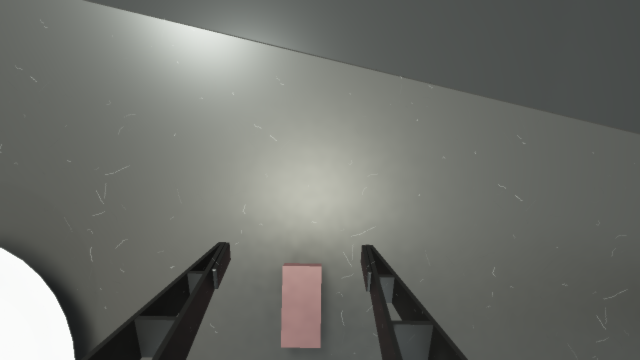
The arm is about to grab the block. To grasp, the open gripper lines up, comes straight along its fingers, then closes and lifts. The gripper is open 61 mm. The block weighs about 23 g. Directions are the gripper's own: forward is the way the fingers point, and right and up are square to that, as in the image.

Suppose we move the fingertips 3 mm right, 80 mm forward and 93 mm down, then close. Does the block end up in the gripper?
Yes
